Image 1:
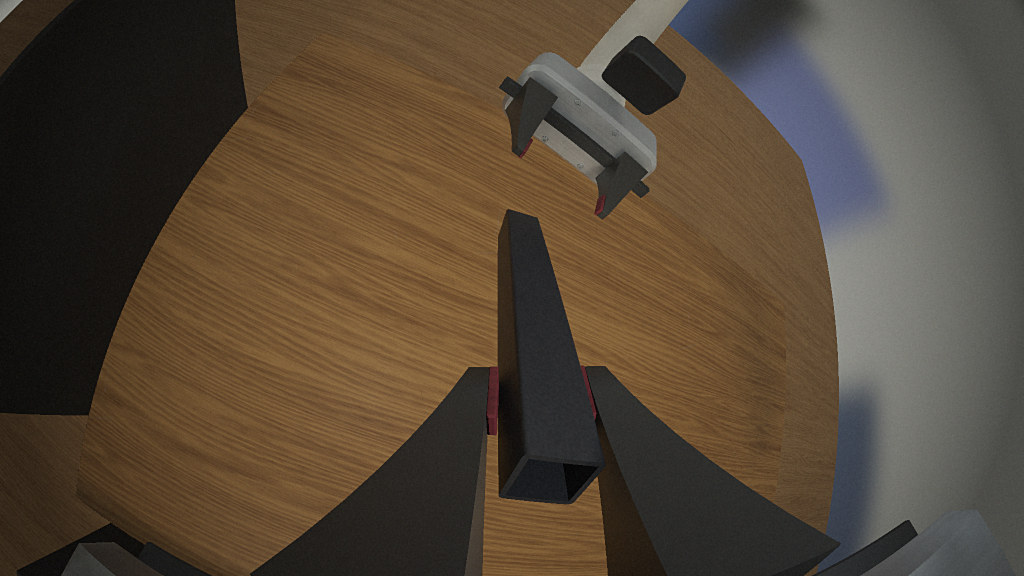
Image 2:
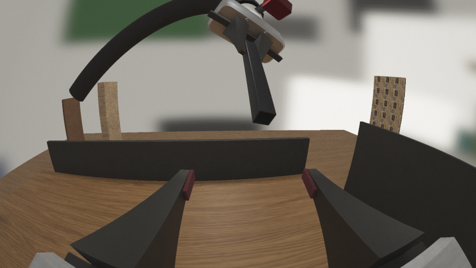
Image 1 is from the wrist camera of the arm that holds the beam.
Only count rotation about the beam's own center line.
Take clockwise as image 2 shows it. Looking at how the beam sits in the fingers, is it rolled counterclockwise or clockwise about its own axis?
counterclockwise
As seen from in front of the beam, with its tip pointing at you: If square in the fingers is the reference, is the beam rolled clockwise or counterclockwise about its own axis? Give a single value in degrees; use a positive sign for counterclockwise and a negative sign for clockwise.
18
